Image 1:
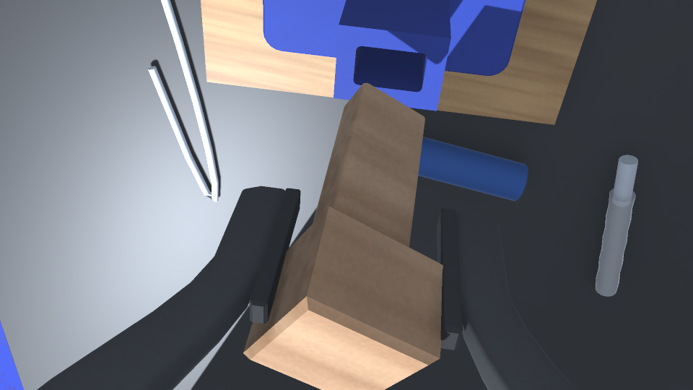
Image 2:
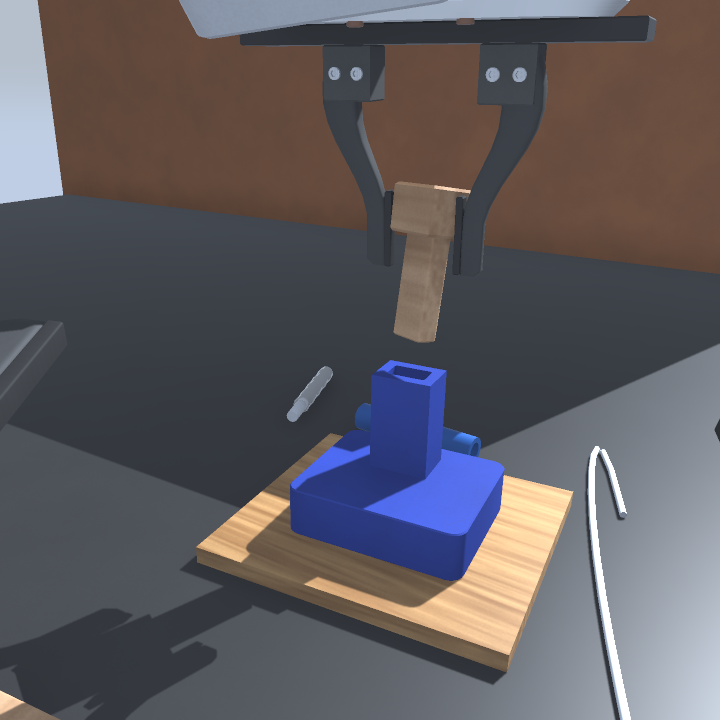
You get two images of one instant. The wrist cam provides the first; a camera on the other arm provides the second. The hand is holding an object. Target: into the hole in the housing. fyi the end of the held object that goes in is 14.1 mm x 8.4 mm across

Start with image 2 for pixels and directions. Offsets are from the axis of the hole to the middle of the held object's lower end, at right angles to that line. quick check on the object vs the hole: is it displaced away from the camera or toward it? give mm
away from the camera, 3 mm
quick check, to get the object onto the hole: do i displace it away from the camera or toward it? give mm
toward the camera, 3 mm
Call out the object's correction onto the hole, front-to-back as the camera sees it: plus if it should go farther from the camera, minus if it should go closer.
-3 mm
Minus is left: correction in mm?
-1 mm
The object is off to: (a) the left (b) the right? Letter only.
b
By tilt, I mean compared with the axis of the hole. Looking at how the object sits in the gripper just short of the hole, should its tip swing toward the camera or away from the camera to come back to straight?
Its tip should swing 7° away from the camera.
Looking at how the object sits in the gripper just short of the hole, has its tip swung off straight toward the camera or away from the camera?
Its tip has swung 7° toward the camera.
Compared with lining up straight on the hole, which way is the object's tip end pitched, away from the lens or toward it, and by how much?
Toward the lens, 7°
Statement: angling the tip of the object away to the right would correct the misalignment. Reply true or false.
true
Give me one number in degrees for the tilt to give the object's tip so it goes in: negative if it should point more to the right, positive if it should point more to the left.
-6°
